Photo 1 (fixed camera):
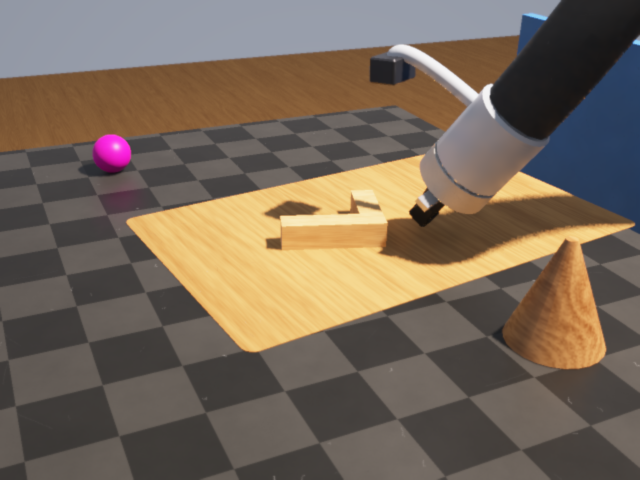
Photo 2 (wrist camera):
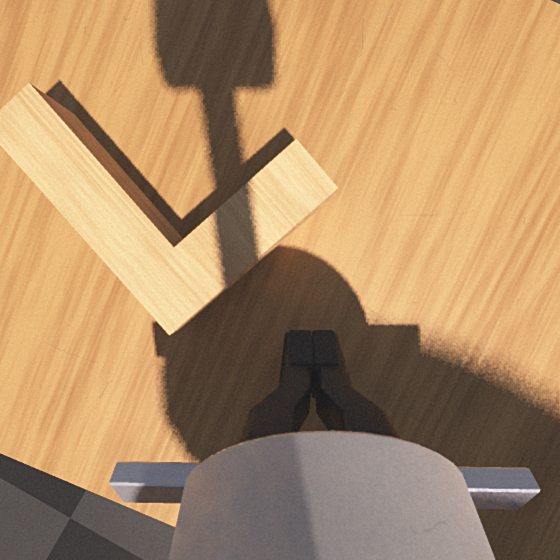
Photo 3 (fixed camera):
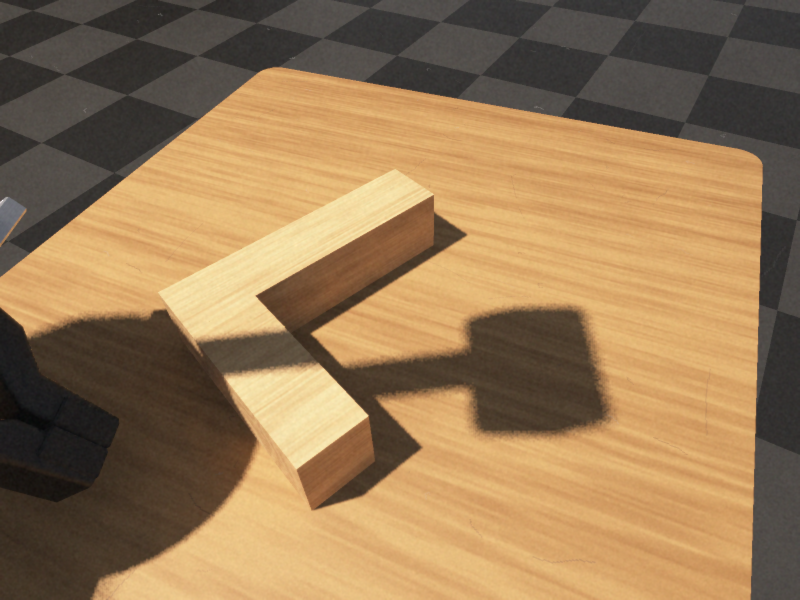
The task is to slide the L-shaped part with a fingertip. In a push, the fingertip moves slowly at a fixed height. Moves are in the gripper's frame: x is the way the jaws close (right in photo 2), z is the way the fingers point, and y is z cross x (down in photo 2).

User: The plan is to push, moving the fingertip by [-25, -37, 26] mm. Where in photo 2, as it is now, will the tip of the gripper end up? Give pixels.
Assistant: [247, 230]

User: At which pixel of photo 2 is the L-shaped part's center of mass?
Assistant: [169, 218]

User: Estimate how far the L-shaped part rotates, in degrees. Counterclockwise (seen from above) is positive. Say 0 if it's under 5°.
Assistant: 13
